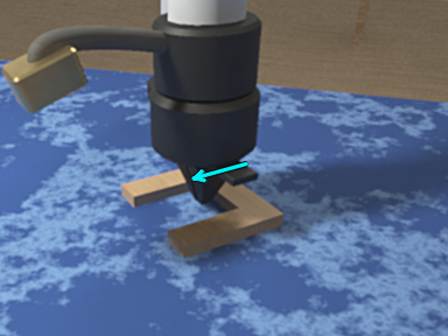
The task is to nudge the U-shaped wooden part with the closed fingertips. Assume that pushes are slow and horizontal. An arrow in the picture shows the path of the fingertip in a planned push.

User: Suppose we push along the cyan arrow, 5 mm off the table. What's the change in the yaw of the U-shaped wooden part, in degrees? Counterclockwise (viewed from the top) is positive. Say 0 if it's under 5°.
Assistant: 17
